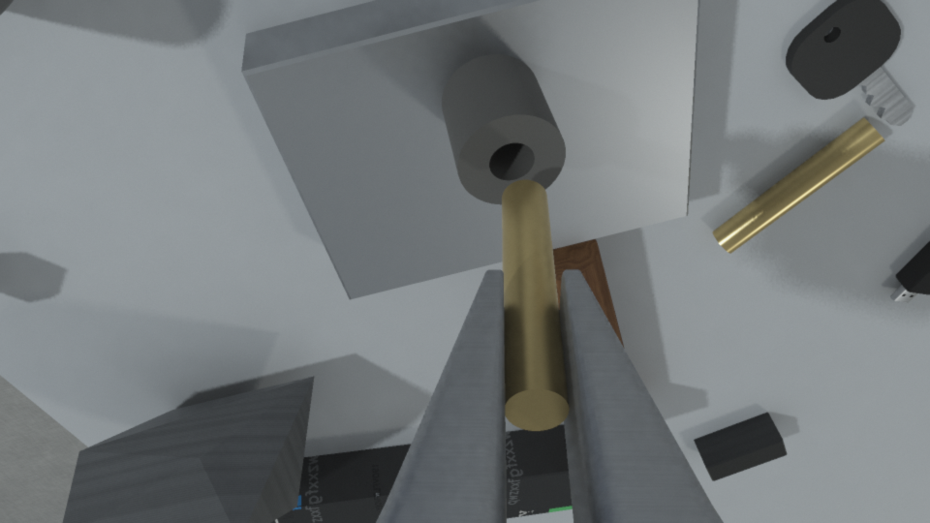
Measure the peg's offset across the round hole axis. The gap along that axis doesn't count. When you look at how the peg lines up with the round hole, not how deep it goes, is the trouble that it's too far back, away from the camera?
Yes

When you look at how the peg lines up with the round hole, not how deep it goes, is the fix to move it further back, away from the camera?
No

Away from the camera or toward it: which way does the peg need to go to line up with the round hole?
toward

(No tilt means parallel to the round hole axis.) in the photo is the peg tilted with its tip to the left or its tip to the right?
right

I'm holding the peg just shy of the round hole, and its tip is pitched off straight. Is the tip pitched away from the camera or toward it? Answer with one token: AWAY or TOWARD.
AWAY

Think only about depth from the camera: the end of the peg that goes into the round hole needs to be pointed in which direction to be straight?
Toward the camera
